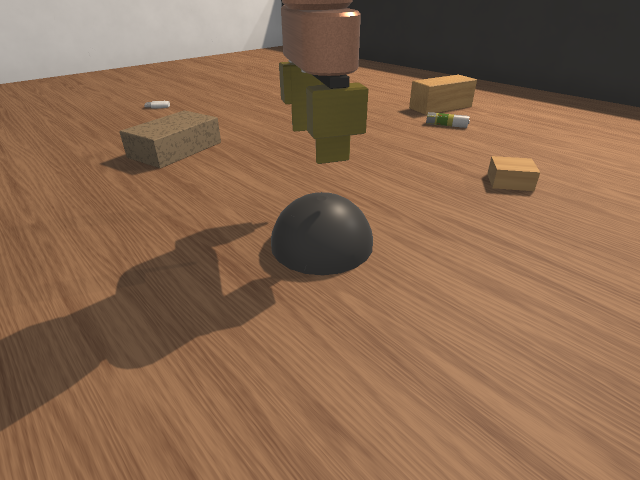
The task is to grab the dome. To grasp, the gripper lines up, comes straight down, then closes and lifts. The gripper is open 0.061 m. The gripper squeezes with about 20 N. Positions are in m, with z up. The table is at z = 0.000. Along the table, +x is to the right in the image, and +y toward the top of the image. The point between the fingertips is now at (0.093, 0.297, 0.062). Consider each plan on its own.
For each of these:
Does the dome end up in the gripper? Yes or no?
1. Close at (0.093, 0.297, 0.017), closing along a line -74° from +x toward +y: No
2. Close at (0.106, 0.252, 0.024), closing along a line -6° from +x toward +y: No
